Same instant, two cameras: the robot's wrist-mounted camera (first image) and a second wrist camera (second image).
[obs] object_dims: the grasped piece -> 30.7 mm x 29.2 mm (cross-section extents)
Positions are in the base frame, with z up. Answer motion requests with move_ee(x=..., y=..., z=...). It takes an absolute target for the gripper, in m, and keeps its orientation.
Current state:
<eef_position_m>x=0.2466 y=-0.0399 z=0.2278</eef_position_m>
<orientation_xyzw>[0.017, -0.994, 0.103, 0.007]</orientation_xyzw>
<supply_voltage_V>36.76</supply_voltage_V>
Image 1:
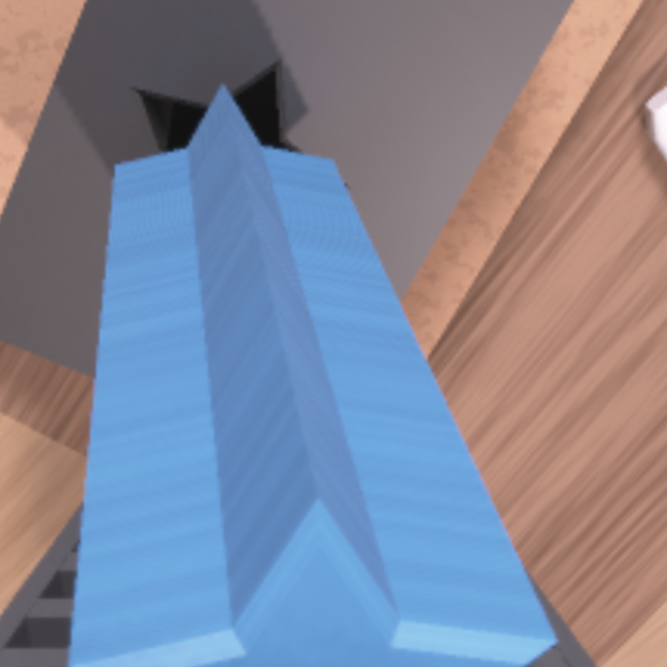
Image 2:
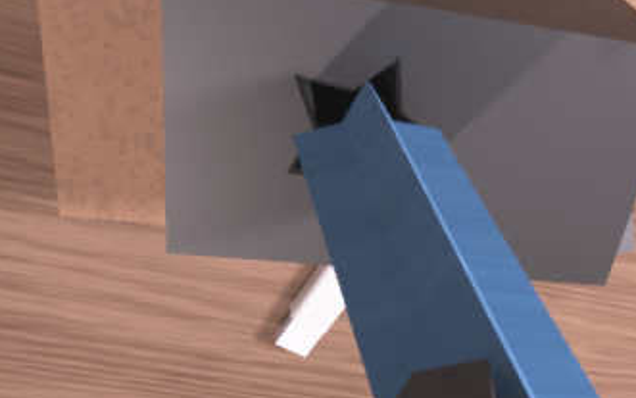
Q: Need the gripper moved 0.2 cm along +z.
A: move_ee(x=0.2466, y=-0.0399, z=0.2298)
